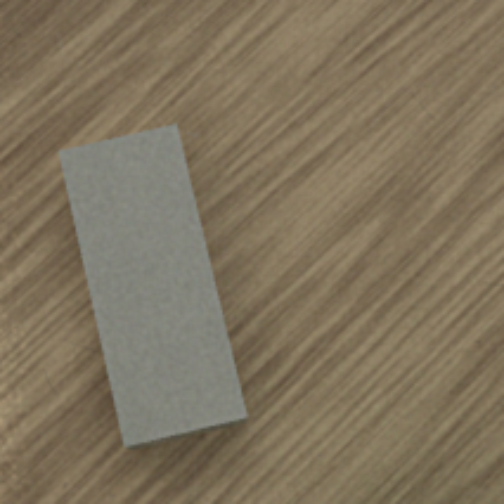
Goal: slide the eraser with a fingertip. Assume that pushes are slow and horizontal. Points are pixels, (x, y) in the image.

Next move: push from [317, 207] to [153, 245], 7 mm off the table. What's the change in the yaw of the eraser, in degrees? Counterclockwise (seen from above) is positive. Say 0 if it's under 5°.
25
